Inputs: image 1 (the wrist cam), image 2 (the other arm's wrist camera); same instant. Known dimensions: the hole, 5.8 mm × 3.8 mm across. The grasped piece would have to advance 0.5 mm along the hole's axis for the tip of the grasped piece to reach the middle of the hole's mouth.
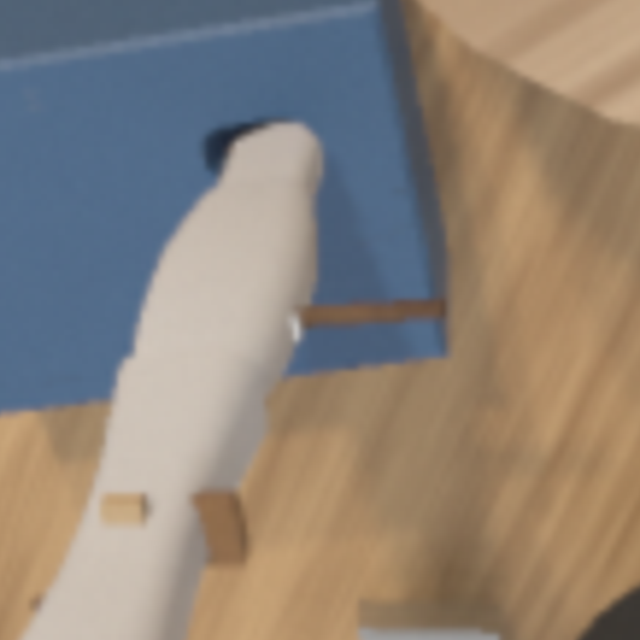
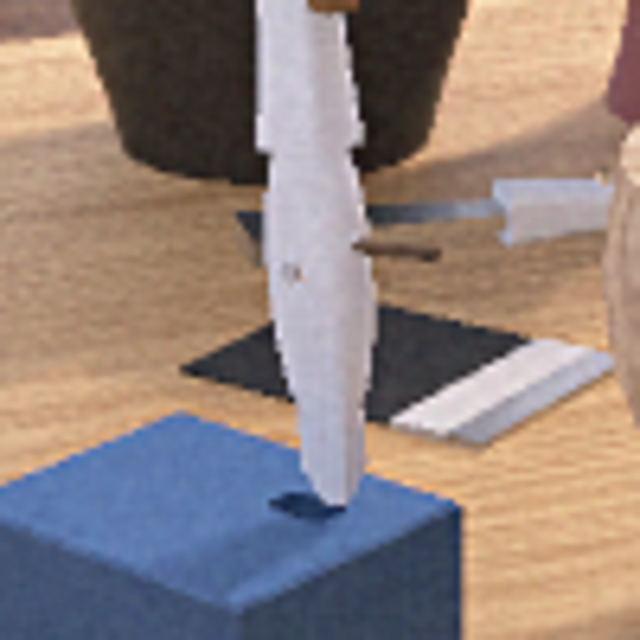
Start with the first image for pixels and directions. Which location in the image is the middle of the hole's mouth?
(255, 151)

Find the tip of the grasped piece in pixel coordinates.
(287, 133)

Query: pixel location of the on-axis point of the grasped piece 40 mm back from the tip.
(140, 551)

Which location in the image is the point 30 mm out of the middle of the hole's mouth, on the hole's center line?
(228, 472)

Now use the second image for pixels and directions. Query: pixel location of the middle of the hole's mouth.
(306, 506)

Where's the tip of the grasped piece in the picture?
(337, 502)

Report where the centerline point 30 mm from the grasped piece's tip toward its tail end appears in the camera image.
(307, 111)

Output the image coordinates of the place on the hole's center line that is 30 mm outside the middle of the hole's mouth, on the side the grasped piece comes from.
(295, 127)

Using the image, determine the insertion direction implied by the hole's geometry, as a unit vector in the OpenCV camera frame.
[0.02, 0.91, 0.42]

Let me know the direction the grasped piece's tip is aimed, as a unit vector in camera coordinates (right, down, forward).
[0.07, 0.95, 0.30]

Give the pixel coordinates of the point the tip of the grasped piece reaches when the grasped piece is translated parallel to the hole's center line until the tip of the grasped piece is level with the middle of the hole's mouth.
(337, 508)

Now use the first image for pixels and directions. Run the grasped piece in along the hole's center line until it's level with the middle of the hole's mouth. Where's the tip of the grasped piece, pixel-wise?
(287, 128)

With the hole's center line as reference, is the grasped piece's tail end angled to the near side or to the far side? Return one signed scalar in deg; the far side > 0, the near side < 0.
-1.7

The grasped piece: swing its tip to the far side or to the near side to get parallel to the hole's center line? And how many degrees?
near side, 1.7°

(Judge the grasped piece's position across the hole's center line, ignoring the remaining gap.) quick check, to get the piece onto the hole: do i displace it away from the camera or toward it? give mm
away from the camera, 2 mm

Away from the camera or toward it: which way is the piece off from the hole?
toward

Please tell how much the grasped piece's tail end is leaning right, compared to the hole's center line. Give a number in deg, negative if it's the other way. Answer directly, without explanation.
-7.8

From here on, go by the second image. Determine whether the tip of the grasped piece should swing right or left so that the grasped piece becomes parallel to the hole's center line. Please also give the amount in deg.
left, 2.8°
